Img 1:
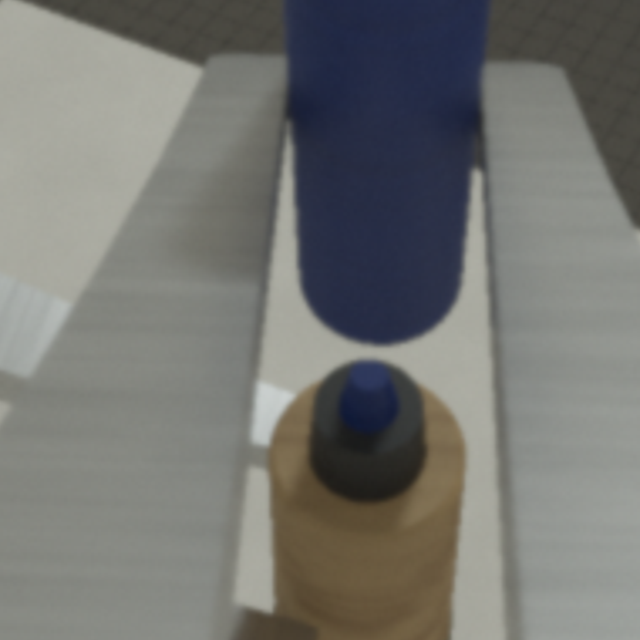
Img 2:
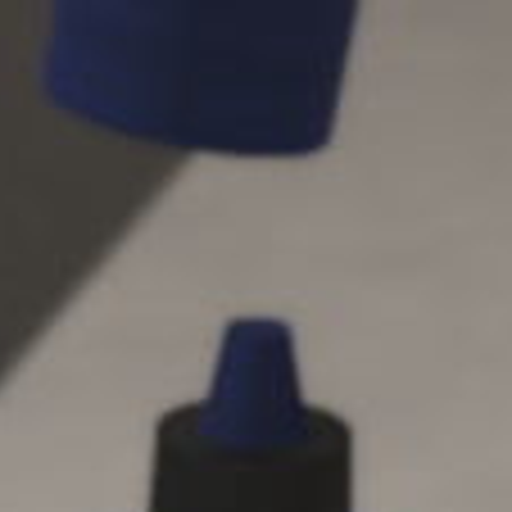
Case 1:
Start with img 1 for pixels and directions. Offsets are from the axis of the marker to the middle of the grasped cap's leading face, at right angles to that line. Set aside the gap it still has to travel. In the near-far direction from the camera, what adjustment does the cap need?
Move it nearer the camera.
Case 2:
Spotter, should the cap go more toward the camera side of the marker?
Yes
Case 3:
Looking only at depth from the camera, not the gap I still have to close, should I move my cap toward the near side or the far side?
Toward the near side.
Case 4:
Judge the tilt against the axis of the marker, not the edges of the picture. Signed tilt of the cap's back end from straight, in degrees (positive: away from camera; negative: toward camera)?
-9°
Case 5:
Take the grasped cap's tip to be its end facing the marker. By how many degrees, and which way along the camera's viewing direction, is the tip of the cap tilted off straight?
9° away from the camera
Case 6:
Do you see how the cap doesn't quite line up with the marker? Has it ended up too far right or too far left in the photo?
It's ended up too far right.
